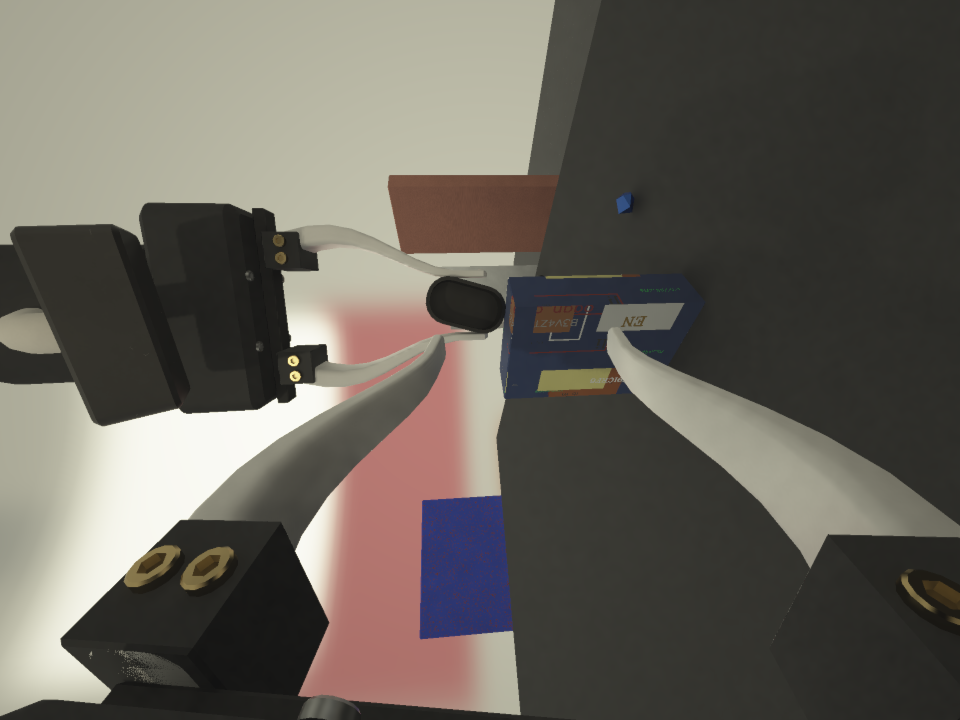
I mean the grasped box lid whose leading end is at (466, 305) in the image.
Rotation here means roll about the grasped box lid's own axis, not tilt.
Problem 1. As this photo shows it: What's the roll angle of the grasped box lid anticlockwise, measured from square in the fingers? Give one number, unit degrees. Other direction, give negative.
-16
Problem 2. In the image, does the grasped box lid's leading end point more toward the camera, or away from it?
Toward
